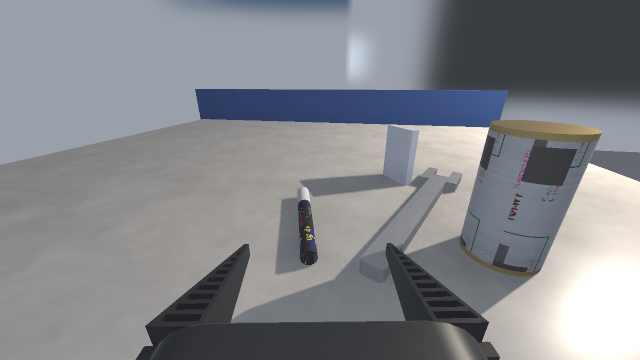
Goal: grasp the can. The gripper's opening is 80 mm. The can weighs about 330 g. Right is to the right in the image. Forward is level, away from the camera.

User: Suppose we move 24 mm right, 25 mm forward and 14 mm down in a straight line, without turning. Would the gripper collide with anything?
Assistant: No.
